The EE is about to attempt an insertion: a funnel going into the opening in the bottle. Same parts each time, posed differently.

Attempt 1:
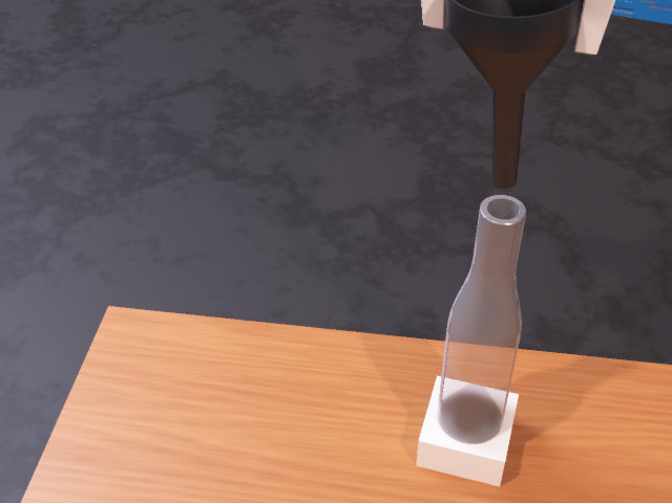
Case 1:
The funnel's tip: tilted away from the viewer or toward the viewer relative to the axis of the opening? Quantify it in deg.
0 degrees

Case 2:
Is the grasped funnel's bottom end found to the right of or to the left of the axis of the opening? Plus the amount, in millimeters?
left, 1 mm

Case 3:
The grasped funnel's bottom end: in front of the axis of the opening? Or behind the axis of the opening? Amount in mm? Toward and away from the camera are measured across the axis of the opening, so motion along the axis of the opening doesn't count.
in front, 9 mm

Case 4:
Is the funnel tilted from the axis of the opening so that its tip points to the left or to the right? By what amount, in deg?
right, 5 degrees
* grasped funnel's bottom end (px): (504, 181)
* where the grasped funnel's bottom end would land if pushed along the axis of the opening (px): (497, 224)

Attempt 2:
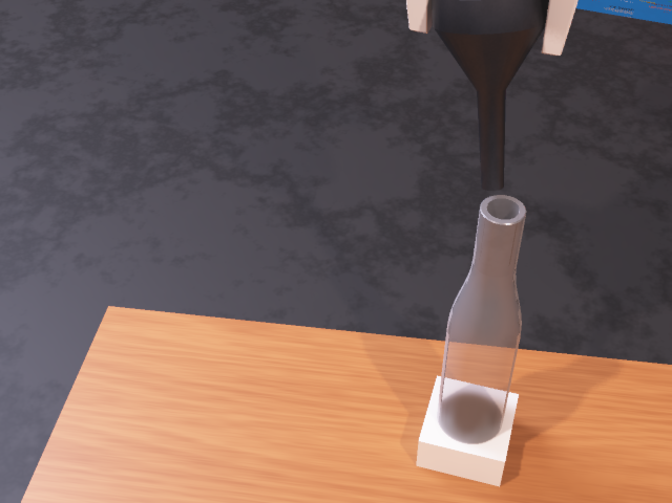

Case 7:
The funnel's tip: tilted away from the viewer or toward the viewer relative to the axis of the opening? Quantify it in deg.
toward, 17 degrees

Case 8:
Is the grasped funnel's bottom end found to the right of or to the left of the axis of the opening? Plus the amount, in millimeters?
left, 5 mm

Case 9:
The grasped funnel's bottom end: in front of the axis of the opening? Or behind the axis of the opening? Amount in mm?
behind, 9 mm

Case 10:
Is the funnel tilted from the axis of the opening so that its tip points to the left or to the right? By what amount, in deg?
right, 9 degrees
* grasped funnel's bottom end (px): (492, 186)
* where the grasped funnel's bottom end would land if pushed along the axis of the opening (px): (492, 189)

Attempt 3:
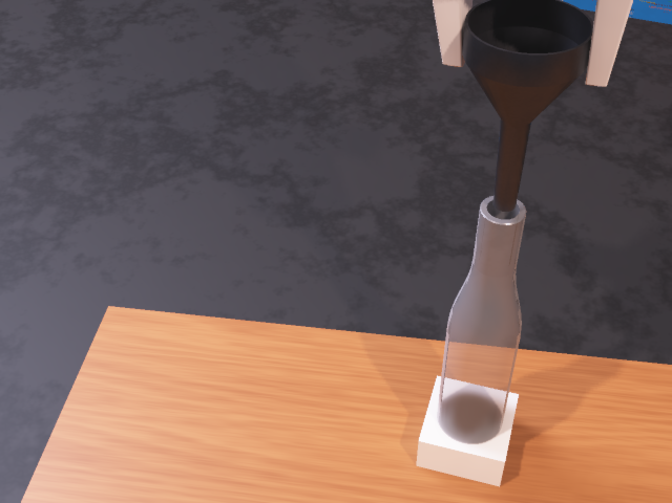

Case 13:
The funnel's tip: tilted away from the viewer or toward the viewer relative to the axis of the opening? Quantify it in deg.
toward, 2 degrees

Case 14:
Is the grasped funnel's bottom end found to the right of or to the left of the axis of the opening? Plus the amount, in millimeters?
0 mm

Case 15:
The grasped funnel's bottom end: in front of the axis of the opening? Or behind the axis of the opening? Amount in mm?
0 mm

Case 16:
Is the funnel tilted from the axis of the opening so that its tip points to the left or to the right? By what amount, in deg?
right, 1 degree
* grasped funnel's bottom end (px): (504, 204)
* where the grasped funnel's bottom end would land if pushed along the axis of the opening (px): (503, 209)
